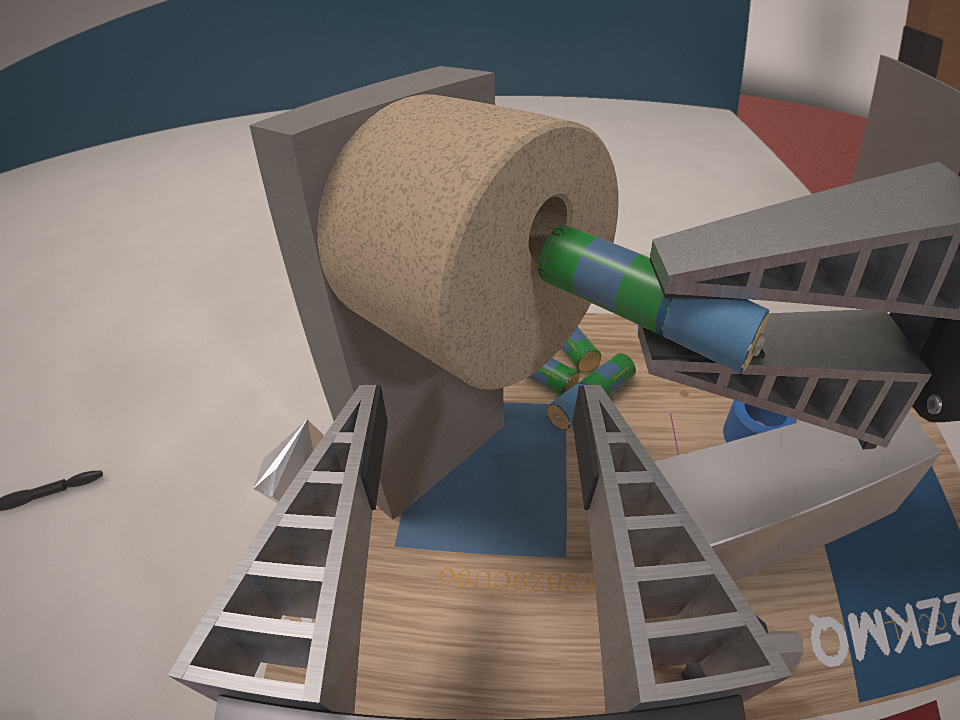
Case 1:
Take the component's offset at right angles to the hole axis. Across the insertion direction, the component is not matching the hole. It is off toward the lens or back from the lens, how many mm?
Back from the lens, 2.3 mm.
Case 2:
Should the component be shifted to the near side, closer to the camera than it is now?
Yes
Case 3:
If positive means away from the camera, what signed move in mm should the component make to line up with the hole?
-2.3 mm
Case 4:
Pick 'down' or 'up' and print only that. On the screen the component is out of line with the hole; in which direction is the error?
down
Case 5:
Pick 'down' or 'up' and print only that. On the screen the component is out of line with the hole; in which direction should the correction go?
up
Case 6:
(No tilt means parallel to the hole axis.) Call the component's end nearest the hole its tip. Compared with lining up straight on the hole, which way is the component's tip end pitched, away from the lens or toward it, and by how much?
Toward the lens, 2.3°
